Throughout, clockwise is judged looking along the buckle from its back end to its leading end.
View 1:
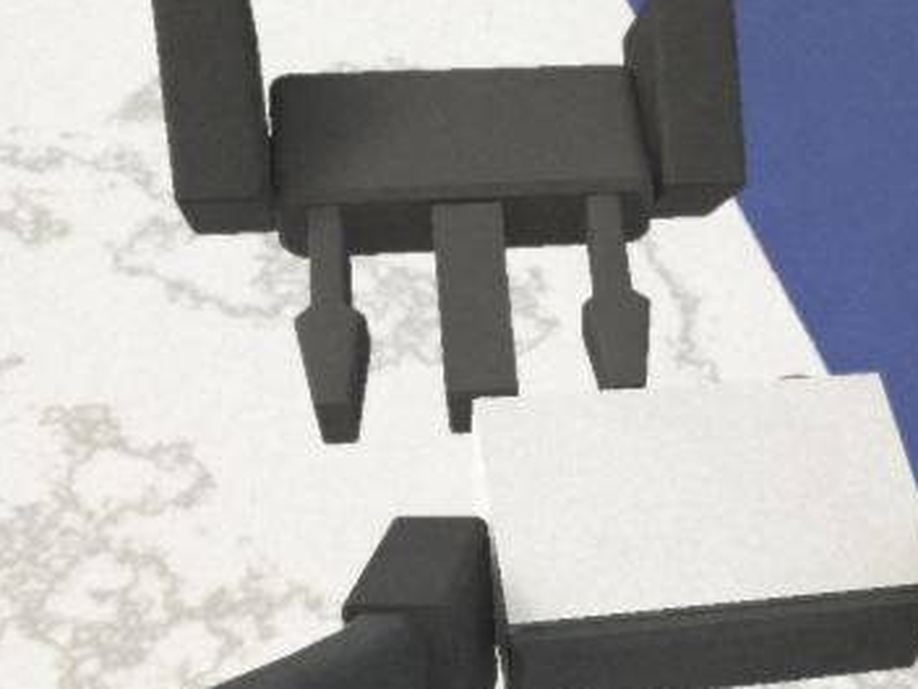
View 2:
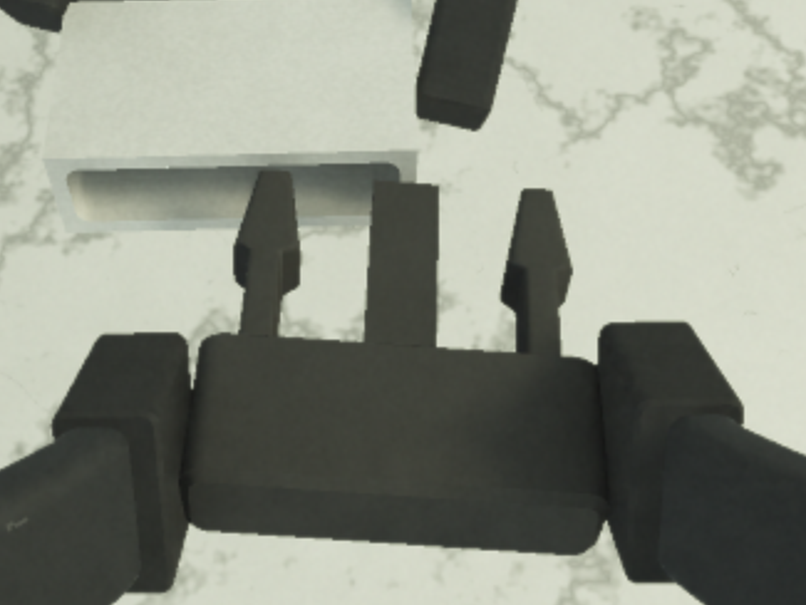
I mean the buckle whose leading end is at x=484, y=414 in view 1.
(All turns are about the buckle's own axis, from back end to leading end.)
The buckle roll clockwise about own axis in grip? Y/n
yes
